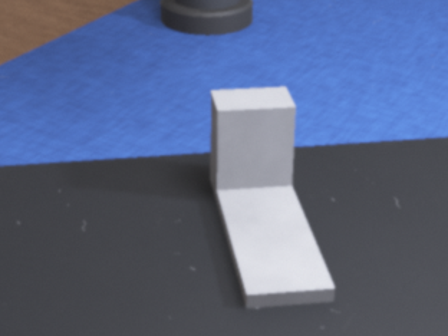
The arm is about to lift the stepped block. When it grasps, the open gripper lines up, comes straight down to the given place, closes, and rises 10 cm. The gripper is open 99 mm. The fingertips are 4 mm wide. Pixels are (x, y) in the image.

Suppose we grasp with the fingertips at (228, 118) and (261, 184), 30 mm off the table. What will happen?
It's held firmly, and lifts cleanly.
